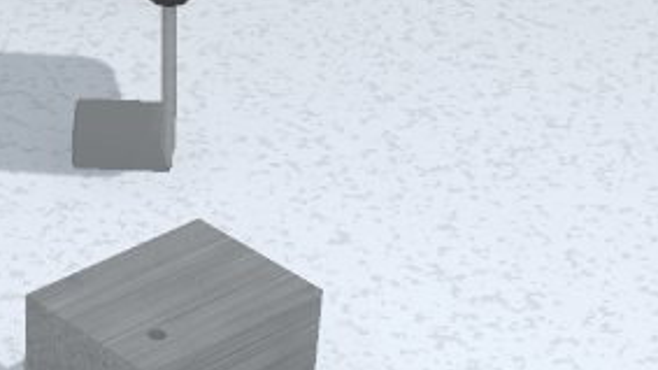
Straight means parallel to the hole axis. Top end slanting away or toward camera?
away

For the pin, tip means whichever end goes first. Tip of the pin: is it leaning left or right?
Right.
